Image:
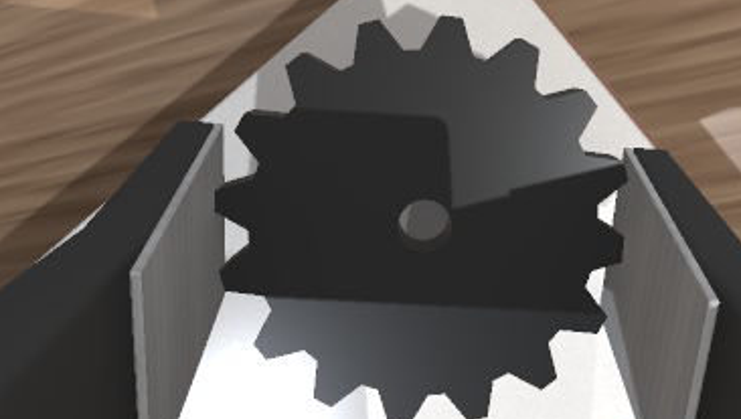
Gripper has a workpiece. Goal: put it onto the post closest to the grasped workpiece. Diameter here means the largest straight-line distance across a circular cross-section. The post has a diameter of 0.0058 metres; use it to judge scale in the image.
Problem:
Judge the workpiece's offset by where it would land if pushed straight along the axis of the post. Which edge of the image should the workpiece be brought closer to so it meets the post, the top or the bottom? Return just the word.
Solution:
bottom
